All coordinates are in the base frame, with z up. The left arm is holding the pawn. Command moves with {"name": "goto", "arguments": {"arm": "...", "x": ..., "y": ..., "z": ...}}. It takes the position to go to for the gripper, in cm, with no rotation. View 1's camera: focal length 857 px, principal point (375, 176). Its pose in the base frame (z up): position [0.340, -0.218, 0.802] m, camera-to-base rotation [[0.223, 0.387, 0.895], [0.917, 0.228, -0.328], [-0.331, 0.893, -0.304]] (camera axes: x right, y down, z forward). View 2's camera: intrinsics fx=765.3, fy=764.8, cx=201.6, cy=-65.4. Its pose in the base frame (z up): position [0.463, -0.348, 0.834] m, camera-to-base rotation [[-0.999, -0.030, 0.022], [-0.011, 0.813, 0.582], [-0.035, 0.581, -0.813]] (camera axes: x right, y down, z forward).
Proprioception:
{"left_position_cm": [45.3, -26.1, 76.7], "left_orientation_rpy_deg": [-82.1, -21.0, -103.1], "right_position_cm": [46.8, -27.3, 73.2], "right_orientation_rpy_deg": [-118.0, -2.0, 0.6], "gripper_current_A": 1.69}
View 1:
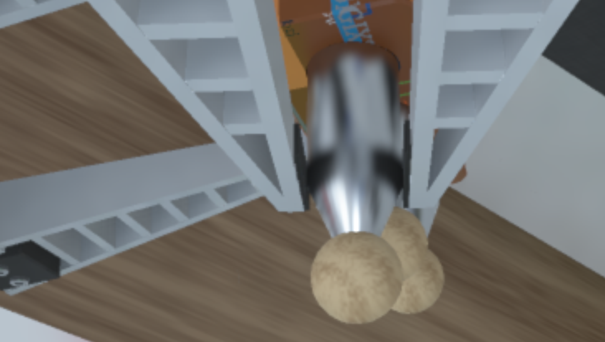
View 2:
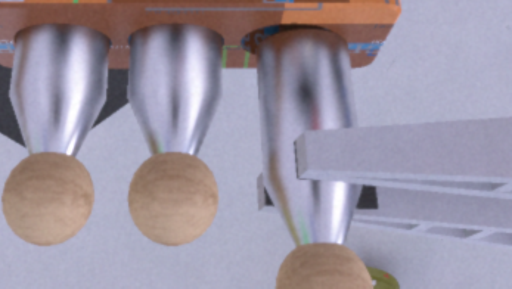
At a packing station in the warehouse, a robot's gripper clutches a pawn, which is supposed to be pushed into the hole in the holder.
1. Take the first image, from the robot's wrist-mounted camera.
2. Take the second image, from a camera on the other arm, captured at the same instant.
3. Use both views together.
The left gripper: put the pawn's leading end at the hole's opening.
{"name": "goto", "arguments": {"arm": "left", "x": 45.5, "y": -26.2, "z": 76.7}}

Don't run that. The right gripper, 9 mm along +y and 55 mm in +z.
{"name": "goto", "arguments": {"arm": "right", "x": 46.8, "y": -26.4, "z": 78.7}}
